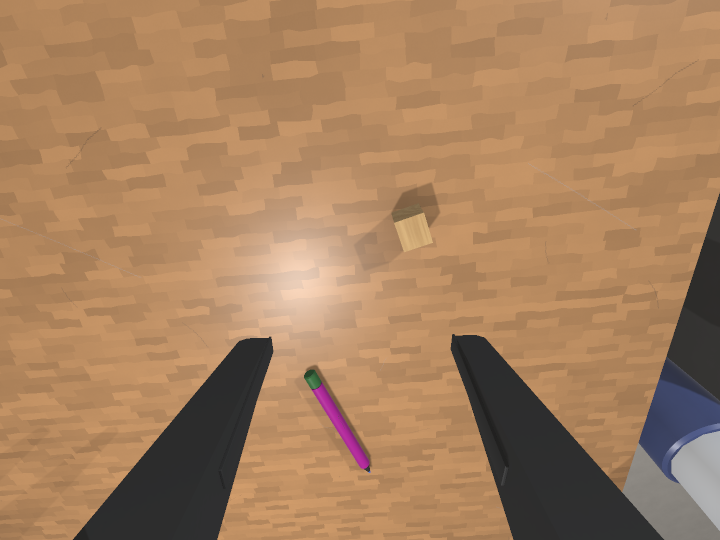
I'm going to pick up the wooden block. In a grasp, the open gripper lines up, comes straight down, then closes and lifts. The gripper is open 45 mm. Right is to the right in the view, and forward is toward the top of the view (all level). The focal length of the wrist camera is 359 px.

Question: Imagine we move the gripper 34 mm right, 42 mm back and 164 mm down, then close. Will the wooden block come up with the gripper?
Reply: No.

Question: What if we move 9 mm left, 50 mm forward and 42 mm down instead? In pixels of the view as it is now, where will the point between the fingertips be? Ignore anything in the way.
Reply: (332, 121)

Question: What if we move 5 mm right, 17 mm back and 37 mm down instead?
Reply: (374, 320)

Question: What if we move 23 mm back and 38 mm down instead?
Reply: (360, 330)

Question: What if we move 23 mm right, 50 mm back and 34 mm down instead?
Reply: (419, 393)

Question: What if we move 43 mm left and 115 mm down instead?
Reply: (280, 213)

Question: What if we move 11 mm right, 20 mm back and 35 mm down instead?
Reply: (390, 329)

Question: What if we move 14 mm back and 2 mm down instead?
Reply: (361, 380)

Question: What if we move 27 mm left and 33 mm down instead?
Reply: (280, 282)
